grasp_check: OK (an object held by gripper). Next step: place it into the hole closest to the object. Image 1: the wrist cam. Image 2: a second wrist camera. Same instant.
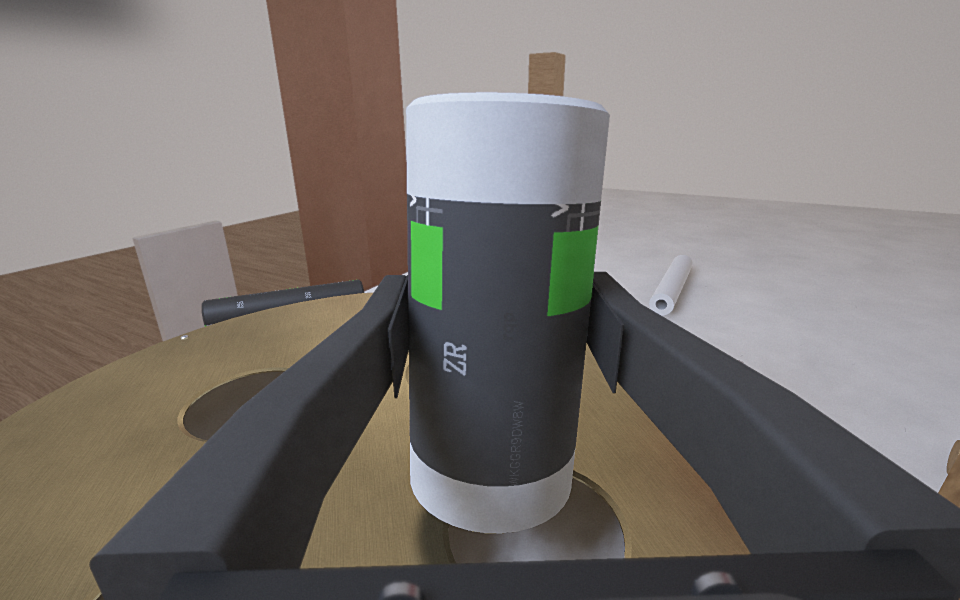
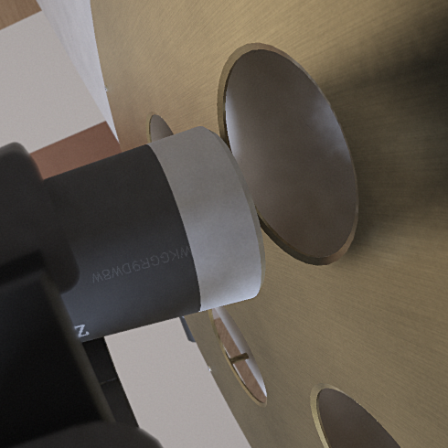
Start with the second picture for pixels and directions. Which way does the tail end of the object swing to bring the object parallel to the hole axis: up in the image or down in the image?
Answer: Down
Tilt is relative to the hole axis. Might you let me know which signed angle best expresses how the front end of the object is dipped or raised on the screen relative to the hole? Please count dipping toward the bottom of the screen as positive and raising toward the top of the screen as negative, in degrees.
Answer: +5°
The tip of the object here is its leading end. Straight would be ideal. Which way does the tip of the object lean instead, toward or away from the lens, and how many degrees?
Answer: Toward the lens, 4°
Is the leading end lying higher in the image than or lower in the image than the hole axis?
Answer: Lower
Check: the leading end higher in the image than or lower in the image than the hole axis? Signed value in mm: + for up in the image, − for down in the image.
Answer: -9.2
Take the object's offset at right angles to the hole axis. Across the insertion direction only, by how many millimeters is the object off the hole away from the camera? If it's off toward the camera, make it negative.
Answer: +16.1 mm
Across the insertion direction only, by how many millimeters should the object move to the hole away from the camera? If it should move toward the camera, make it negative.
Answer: -16.1 mm
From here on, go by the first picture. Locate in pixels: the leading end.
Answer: (490, 477)
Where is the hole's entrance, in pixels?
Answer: (535, 525)
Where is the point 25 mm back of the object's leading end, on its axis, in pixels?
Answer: (493, 415)
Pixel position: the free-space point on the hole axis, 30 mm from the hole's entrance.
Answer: (538, 455)
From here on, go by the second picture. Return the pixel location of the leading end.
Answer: (227, 210)
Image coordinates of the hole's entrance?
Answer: (273, 159)
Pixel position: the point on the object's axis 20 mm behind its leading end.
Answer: (164, 229)
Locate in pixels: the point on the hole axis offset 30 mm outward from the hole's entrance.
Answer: (169, 200)
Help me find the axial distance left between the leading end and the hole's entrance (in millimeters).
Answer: 11.0
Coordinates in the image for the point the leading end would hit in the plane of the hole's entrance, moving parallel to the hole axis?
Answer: (261, 197)
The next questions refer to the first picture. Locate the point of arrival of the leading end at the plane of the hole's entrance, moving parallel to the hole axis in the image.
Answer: (490, 501)
